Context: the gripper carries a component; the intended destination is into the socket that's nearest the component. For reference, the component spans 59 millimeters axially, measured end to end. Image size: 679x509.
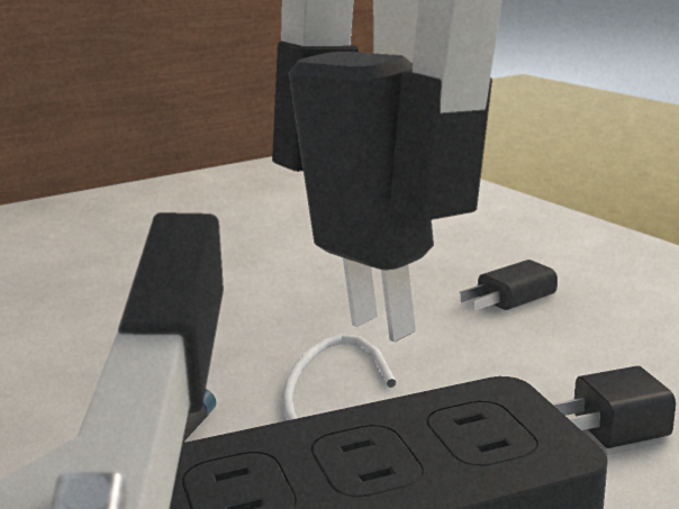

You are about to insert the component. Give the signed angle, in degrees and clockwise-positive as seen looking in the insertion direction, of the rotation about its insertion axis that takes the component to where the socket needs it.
+20°
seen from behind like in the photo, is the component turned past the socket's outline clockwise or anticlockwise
anticlockwise
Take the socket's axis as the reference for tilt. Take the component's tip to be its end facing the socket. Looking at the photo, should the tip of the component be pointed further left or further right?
It should be pointed further left.
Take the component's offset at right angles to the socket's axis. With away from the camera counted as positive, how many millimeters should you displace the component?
-1.7 mm
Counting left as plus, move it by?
4.3 mm
